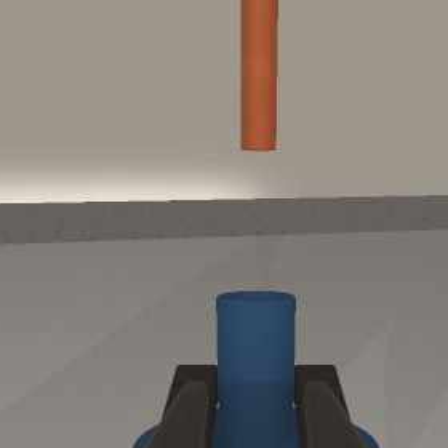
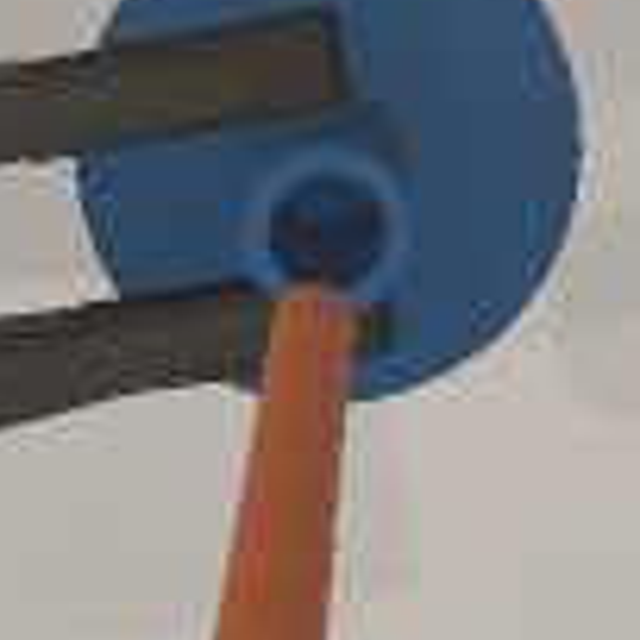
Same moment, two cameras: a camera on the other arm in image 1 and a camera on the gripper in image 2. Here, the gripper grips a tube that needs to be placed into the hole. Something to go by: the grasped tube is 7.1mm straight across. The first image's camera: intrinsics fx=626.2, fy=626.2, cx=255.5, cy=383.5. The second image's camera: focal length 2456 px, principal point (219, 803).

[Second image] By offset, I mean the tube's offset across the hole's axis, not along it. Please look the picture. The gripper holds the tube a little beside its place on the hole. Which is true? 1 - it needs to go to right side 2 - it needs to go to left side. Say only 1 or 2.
1

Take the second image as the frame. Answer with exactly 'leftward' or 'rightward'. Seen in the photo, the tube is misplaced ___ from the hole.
leftward

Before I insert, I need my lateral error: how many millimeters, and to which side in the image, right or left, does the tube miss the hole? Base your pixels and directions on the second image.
1.2 mm, left

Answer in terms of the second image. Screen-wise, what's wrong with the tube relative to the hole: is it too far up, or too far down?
It's too far down on the screen.

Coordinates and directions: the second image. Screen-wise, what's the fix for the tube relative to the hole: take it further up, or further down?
Take it further up on the screen.

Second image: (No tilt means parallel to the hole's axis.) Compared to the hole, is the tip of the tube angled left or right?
Right.
